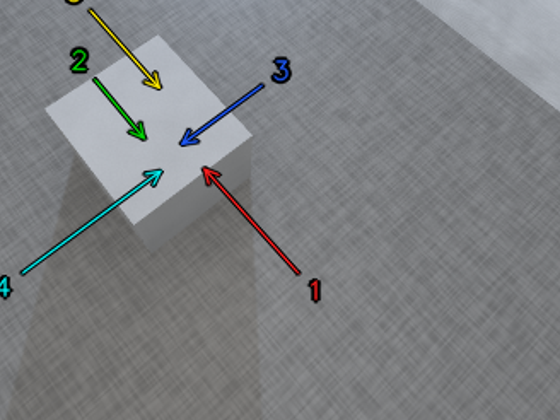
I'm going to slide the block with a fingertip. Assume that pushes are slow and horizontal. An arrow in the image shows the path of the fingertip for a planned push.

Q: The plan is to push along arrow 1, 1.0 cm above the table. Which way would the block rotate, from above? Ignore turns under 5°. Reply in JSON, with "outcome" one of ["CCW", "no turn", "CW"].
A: {"outcome": "CCW"}
